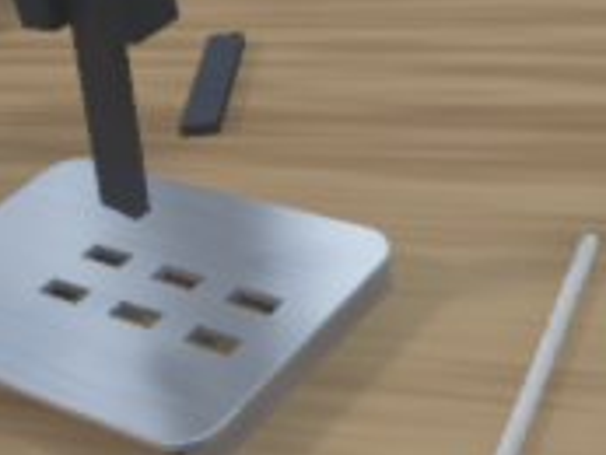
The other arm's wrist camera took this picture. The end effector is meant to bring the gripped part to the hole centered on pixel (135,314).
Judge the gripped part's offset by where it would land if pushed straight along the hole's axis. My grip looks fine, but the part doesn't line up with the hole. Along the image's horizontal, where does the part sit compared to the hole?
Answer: To the right of it.
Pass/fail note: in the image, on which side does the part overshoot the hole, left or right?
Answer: Right
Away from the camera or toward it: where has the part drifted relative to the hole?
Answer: Away from it
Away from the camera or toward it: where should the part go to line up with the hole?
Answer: Toward it
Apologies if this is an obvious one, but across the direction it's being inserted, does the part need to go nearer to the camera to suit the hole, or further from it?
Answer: nearer
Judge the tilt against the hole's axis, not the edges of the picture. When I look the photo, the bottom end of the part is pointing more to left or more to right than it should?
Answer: left
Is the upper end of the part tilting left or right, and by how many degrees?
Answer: Right, 4 degrees
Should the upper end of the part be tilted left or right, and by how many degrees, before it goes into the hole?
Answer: Left, 4 degrees
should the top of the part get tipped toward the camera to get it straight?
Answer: no
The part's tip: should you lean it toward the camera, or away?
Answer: toward
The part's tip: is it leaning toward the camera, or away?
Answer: away
